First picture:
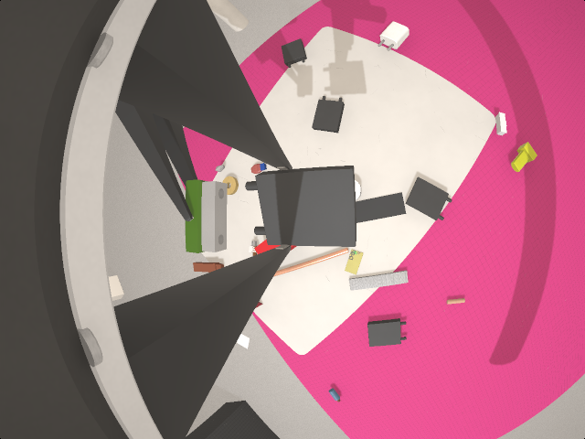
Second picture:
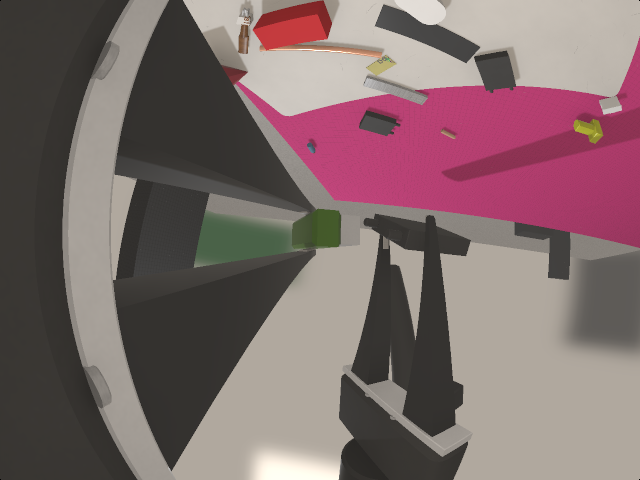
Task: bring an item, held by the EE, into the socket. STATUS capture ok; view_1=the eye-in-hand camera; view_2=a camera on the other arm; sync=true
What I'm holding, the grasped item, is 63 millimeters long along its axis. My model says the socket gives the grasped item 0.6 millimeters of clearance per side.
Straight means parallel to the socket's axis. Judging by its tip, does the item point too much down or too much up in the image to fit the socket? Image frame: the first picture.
down
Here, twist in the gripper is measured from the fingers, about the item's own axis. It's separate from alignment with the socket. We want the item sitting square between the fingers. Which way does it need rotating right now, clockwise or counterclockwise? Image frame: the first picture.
It needs rotating clockwise, by 21°.
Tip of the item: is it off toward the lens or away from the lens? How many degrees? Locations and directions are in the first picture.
Away from the lens, 4°
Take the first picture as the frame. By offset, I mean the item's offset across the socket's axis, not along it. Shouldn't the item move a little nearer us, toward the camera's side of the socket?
Yes
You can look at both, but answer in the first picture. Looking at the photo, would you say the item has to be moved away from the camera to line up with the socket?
No
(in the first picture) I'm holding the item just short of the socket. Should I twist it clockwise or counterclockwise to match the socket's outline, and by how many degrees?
Clockwise, 21 degrees.
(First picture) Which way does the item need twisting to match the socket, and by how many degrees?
Clockwise, 21°
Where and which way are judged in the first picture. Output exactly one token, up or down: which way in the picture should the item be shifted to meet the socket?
down
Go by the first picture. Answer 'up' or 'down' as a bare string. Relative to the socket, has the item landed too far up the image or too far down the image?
up
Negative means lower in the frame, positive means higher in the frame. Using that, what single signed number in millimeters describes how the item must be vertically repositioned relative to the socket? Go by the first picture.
-5.1 mm
